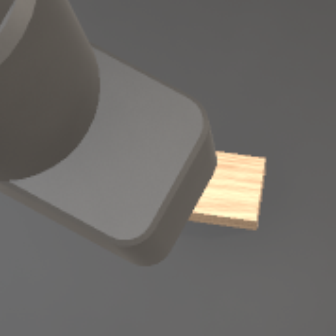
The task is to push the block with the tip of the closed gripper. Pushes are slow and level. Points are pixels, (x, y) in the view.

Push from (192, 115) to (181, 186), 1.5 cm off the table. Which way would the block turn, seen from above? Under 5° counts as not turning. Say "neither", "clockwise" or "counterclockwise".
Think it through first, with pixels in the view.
In the view, it goes mostly down.
The center of mass is at (220, 189).
The push's line passes left of the center of mass.
Pushing down, left of the center of mass, turns it counterclockwise.
Answer: counterclockwise
